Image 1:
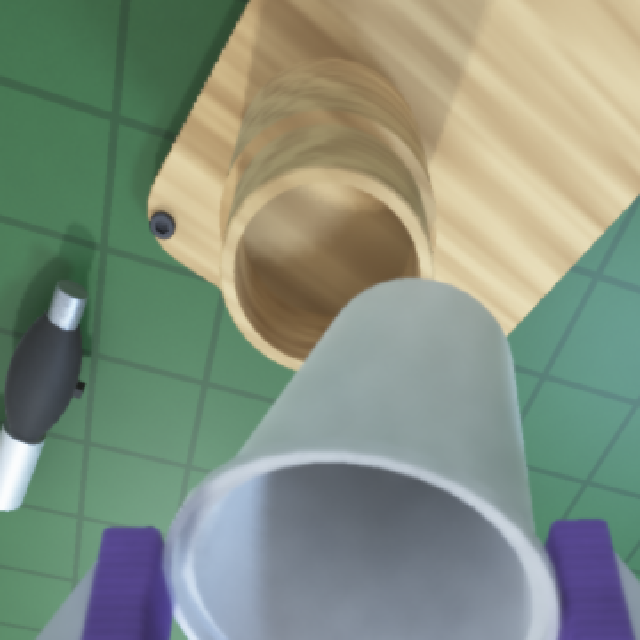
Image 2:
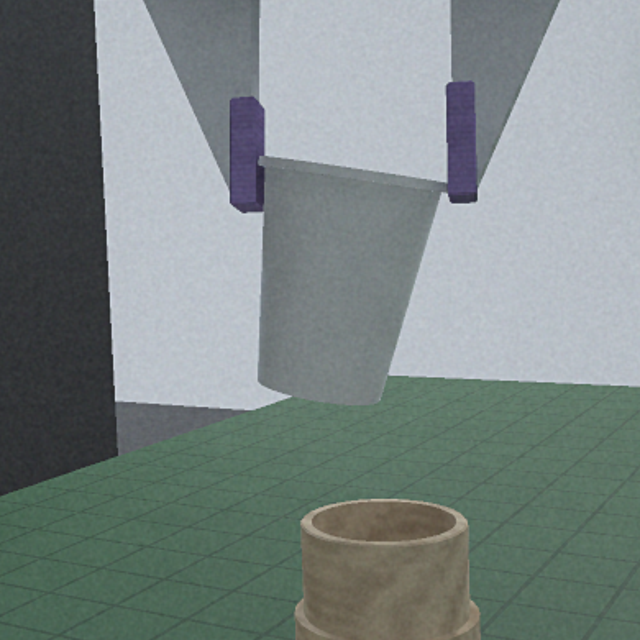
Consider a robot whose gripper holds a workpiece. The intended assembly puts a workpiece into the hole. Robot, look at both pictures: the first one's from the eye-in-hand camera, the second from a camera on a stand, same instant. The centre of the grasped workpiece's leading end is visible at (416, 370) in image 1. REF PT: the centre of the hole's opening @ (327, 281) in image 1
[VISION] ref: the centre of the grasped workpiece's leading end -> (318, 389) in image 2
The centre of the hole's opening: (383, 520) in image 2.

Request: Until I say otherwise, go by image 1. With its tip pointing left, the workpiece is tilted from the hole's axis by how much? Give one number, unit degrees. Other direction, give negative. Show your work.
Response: Tip at (416, 370)
30 mm back along its center line: (382, 507)
If it were straight, that would be at (433, 509)
The difference has a component of 51.1 px left
At about 8.76 px/mm, that's 51.1 / 8.76 = 5.8 mm
Its rear end leans asin(5.8 / 30) = 11° that way, so its tip points right
Final answer: -11
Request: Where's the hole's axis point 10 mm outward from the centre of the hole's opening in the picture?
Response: (326, 310)
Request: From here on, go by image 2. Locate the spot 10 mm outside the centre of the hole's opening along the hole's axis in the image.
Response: (381, 474)
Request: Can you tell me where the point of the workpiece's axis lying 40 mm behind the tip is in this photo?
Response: (348, 203)
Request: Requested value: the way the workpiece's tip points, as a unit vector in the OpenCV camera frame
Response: [-0.15, 0.98, 0.13]
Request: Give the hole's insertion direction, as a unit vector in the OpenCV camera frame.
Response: [0.04, 1.00, 0.09]
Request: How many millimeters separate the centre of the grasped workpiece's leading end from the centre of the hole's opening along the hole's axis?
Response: 28.3 mm
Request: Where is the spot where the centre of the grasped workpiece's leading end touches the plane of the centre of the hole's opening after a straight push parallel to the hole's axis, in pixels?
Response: (323, 518)
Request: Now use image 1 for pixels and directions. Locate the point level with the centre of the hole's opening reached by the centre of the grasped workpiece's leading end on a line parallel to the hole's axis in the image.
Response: (405, 279)
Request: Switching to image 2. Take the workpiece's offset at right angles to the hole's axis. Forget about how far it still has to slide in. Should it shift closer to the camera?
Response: Yes
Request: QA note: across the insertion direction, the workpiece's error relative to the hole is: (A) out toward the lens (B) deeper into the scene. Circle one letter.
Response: B
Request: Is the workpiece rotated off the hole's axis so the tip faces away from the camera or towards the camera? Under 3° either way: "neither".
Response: neither
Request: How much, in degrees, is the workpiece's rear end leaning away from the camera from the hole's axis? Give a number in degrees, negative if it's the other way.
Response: -1
